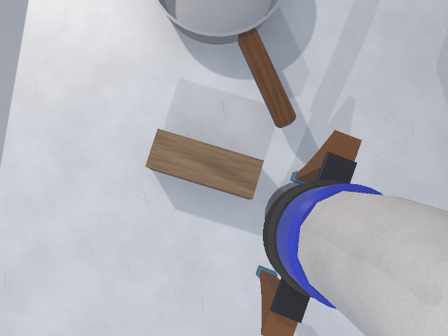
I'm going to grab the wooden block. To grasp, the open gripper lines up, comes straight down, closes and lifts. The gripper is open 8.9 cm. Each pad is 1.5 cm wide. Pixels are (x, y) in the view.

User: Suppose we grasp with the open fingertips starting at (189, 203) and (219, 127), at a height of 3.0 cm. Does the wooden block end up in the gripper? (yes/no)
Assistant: yes
